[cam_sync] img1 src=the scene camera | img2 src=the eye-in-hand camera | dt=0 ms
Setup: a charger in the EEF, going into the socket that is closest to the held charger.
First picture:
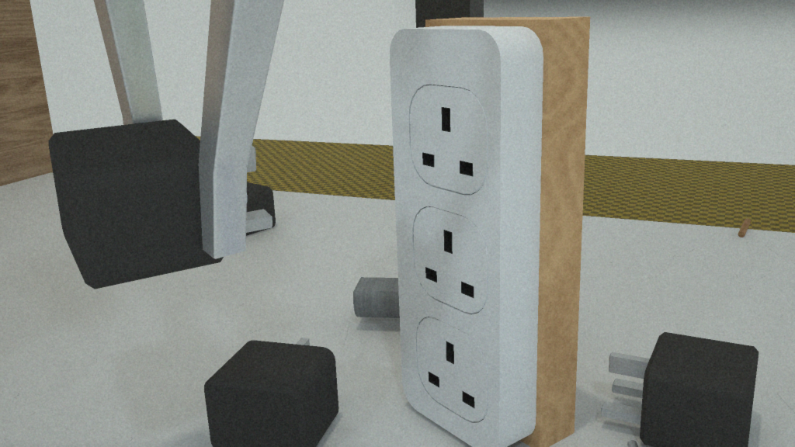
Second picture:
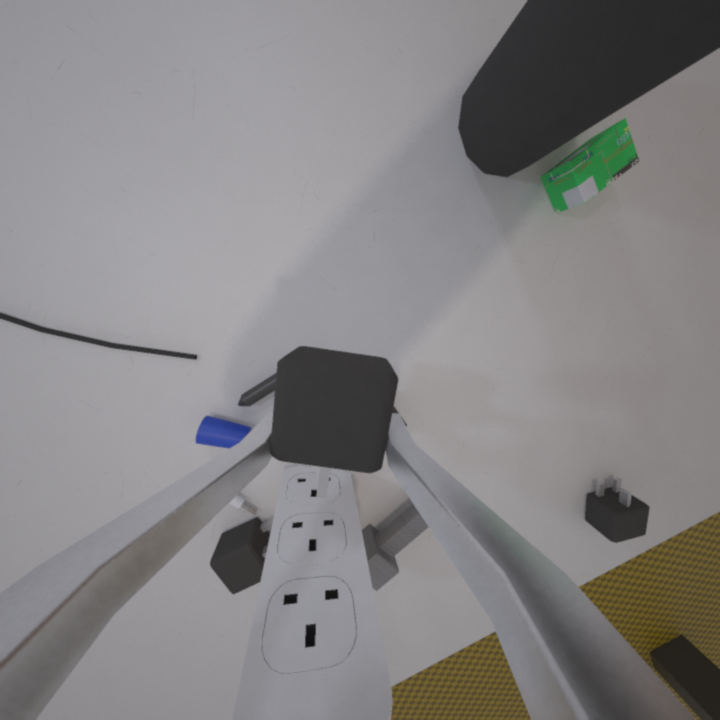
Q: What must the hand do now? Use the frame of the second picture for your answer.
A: Swing the charger's back end 6° left, pivoting on its tip. Turn it 8° counterclockwise, as seen from its back end. Move the charger 5.7 mm left and 3.0 mm closer to the camera. Then push it straight in.
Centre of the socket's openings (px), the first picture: (446,139)
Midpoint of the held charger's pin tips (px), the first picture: (255,179)
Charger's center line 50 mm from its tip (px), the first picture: (93,205)
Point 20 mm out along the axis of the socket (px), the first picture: (404,147)
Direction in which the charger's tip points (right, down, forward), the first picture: [0.86, -0.18, 0.48]
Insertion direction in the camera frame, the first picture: [0.80, -0.21, 0.57]
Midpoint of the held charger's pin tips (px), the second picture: (324,480)
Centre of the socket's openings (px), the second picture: (310,617)
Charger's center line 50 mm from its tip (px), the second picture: (339,375)
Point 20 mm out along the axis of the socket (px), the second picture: (311,586)
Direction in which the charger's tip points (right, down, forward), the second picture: [-0.14, 0.97, 0.21]
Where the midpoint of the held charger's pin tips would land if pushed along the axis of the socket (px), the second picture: (322,609)
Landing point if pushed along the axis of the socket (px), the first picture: (436,145)
